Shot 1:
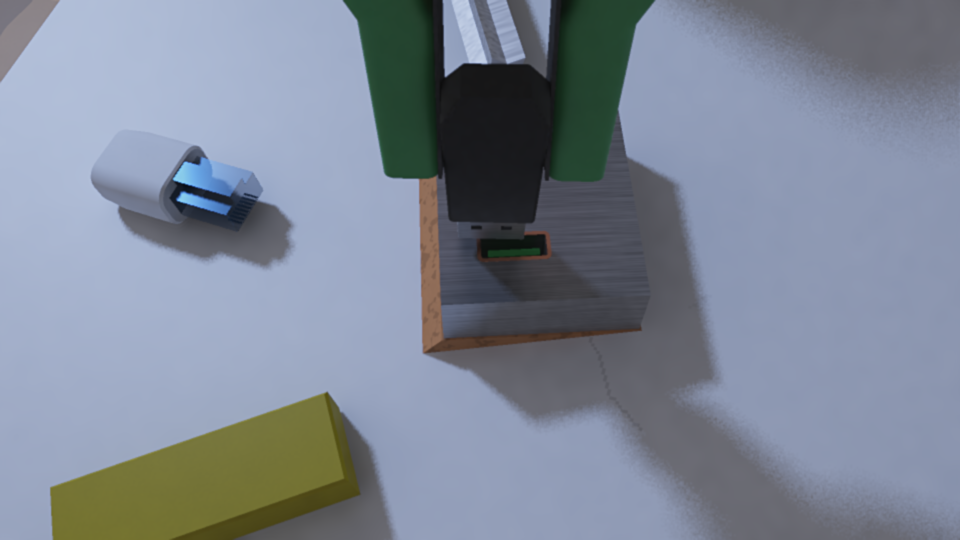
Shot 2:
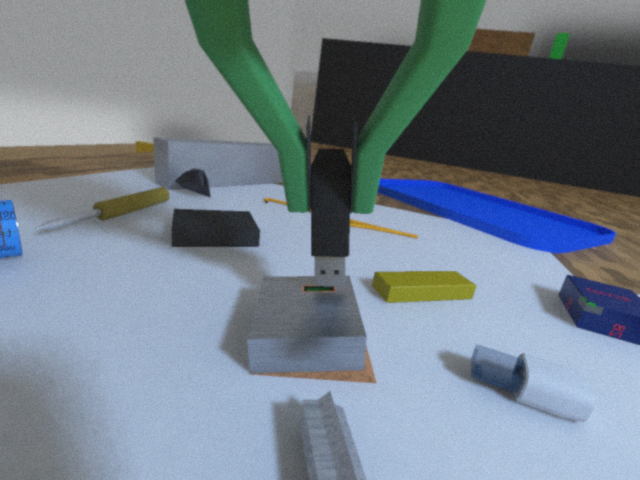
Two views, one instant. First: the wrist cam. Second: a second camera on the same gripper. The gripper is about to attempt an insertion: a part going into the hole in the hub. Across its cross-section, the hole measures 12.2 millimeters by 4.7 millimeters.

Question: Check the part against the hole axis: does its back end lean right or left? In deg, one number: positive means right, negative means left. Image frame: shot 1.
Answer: 1

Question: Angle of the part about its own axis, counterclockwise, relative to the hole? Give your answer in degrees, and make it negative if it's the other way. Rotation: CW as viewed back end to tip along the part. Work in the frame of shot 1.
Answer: -4

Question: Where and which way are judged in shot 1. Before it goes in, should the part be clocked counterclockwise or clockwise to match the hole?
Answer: counterclockwise

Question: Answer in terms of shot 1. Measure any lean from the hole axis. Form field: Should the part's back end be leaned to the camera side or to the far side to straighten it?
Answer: The back end should be leaned 12° to the far side.

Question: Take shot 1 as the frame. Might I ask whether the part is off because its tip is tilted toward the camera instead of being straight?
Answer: No

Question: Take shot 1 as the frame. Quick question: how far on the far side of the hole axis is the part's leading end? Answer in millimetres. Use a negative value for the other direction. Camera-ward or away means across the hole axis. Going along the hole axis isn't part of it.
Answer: 2.1

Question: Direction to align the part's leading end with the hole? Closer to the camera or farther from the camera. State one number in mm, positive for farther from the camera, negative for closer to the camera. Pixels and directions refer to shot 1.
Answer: -2.1
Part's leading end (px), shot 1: (491, 227)
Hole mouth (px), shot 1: (513, 246)
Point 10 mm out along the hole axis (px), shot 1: (515, 215)
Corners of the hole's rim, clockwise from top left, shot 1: (480, 237), (545, 234), (548, 255), (481, 258)
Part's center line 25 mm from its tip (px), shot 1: (493, 169)
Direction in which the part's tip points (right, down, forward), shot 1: [0.00, 0.31, 0.95]
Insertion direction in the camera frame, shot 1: [0.00, 0.51, 0.86]
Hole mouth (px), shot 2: (319, 288)
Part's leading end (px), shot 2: (329, 284)
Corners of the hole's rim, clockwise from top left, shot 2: (303, 286), (333, 285), (334, 291), (303, 291)
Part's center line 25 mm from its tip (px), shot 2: (330, 221)
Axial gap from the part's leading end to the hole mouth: 2.8 mm
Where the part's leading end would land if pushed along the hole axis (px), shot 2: (329, 291)
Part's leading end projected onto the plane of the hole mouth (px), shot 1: (491, 236)
